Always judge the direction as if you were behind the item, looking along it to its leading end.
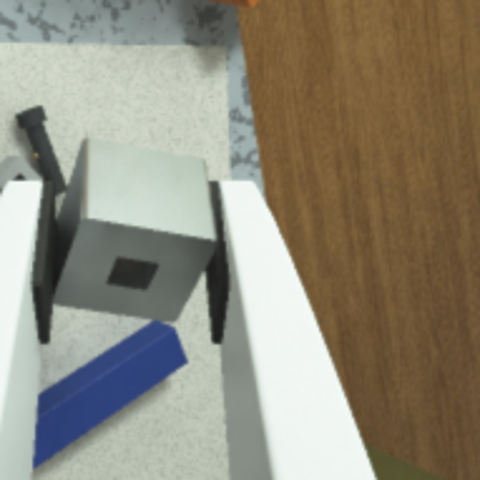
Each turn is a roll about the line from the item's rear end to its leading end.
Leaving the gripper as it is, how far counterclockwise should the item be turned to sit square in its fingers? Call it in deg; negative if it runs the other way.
16.2
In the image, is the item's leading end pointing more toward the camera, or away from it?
away
